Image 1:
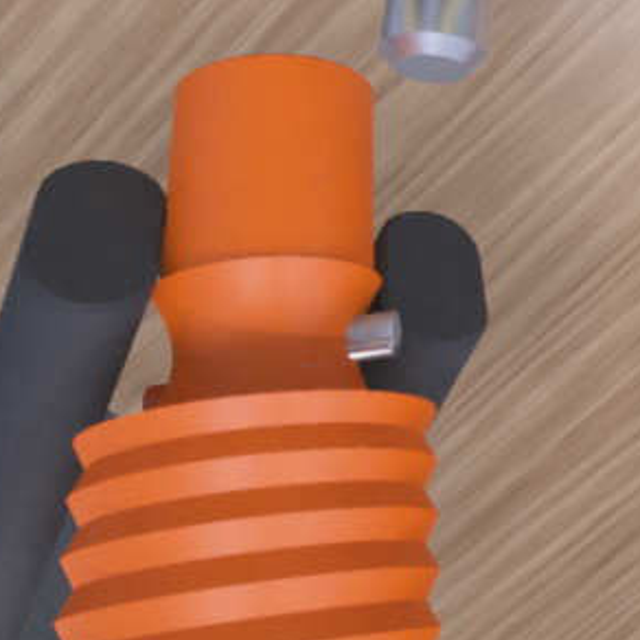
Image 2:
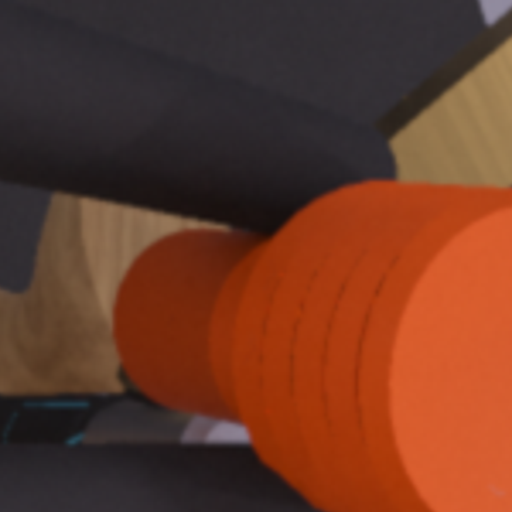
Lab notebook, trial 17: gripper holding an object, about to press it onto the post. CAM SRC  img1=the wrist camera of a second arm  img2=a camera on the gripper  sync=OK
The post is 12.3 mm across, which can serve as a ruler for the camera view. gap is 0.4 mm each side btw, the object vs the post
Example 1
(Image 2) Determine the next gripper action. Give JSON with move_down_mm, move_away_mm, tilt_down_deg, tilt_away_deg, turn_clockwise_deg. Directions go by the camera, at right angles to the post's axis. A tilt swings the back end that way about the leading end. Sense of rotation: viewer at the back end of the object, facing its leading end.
{"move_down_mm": 15.1, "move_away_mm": 5.8, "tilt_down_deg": -7, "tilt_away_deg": -5, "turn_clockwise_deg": 0}
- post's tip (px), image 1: (431, 69)
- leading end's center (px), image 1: (276, 93)
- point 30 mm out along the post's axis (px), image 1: (396, 340)
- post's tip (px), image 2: (239, 455)
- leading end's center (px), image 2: (201, 320)
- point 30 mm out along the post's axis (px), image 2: (369, 463)
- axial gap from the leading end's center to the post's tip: 4 mm
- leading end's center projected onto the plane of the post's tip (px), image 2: (186, 322)
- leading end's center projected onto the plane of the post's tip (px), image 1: (283, 59)
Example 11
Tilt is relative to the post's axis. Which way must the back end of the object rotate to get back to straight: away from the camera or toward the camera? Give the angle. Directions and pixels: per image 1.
Away from the camera, 4°
